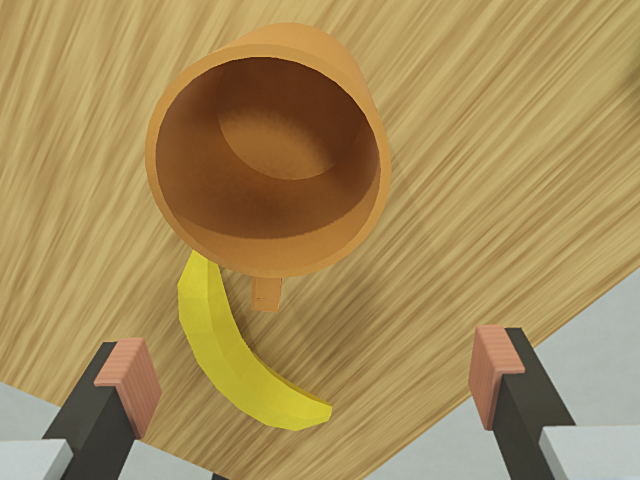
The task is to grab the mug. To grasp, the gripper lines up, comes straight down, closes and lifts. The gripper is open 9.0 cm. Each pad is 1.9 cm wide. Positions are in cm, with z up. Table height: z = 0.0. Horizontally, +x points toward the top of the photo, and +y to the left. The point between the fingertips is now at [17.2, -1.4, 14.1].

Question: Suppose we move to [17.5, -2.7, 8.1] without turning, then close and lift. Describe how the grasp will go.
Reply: A finger hits the mug on the way in.

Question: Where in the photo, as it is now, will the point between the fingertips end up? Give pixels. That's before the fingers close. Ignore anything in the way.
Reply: [349, 246]

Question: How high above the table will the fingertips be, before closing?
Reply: 8.1 cm
